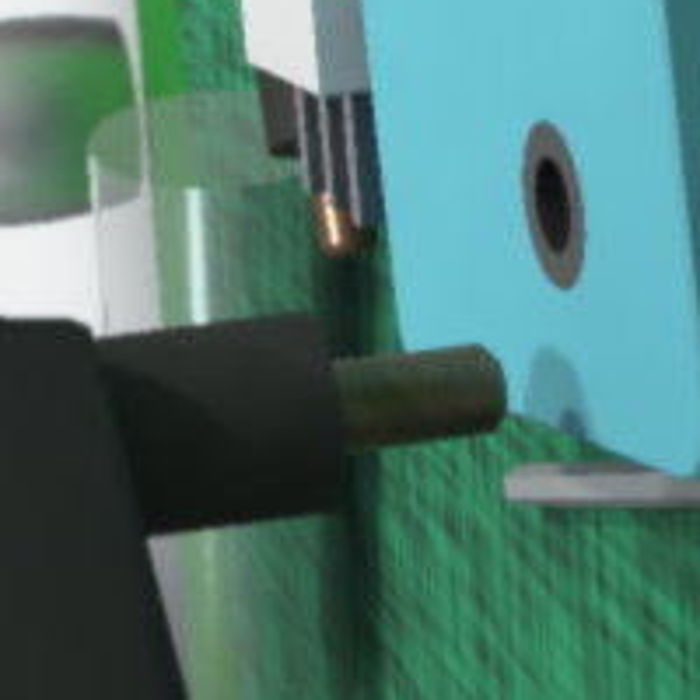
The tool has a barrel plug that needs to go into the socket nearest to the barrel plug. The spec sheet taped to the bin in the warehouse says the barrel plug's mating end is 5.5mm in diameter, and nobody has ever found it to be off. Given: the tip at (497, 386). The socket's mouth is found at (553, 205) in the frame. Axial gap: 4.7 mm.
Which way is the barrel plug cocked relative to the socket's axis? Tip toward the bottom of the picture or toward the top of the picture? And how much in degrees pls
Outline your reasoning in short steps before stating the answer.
Tip at (497, 386)
20 mm back along its center line: (168, 430)
If it were straight, that would be at (168, 431)
The difference has a component of 0.1 px toward the top of the picture
At about 17.06 px/mm, that's 0.1 / 17.06 = 0.0 mm
Its back end leans asin(0.0 / 20) = 0° that way
So: 0°
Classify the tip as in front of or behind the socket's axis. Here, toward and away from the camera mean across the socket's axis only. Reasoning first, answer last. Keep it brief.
Tip at (497, 386), socket at (553, 205)
Gap along the axis ≈ 4.7 mm
Pushed straight in, it lands at (572, 376)
Its miss has a component of 6.6 px away from the viewer
Scale that way ≈ 5.62 px/mm
Offset = 6.6 / 5.62 = 1.2 mm
So: Behind
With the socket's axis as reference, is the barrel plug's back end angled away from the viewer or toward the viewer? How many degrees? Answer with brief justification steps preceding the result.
If it were straight, the barrel plug would be seen about 73° from end-on
It's seen about 73° from end-on
Its back end leans 73 - 73 = 0°
So: 0°
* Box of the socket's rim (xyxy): [535, 156, 571, 254]
